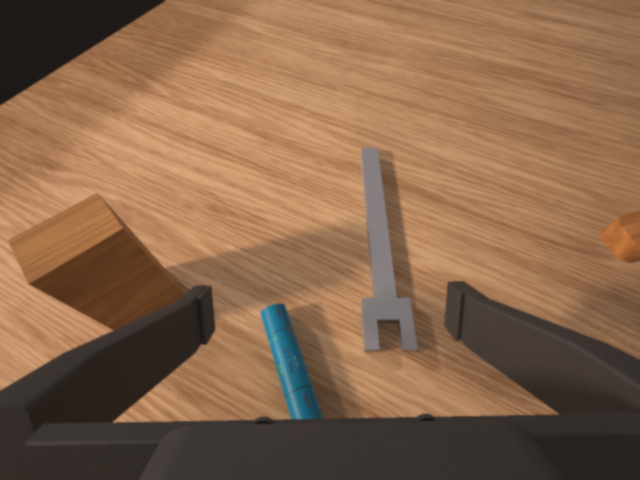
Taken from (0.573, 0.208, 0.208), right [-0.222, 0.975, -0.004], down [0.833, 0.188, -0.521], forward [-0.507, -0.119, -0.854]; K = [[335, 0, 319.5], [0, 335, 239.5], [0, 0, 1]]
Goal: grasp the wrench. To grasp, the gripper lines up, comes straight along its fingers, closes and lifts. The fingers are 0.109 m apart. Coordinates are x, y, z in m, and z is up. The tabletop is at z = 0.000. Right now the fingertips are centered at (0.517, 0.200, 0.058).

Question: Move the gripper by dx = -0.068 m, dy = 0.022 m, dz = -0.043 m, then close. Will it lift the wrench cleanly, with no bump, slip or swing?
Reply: Yes
